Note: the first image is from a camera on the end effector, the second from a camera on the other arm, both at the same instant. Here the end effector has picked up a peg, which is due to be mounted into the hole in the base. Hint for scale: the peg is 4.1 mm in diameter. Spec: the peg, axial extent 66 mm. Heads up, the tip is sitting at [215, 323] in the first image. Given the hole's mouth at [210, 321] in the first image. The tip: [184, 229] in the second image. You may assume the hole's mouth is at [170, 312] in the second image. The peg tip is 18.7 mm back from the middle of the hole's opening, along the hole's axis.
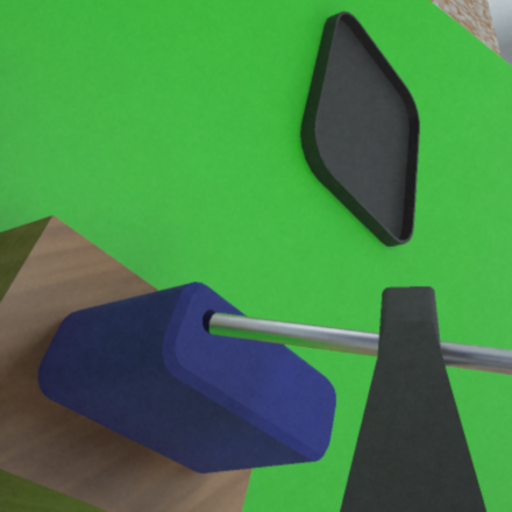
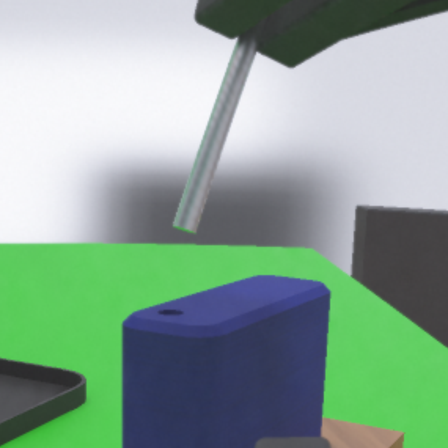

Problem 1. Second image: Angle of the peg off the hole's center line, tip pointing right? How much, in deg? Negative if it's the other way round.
-16
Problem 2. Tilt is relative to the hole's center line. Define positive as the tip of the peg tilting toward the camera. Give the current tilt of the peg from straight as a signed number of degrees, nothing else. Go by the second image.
11
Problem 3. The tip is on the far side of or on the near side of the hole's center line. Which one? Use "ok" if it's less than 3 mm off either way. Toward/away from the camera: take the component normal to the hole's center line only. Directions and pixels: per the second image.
Near side
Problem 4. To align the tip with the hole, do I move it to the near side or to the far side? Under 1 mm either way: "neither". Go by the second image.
Far side
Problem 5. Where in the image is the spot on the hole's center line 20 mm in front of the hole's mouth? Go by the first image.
[279, 306]
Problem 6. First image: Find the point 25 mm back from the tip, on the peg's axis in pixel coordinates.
[333, 339]
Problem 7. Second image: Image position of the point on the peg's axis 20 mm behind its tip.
[220, 121]
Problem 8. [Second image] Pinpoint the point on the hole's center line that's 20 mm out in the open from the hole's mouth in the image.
[173, 211]
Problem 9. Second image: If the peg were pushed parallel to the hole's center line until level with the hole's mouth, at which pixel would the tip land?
[180, 335]
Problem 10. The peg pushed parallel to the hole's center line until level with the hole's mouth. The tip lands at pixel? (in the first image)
[144, 338]
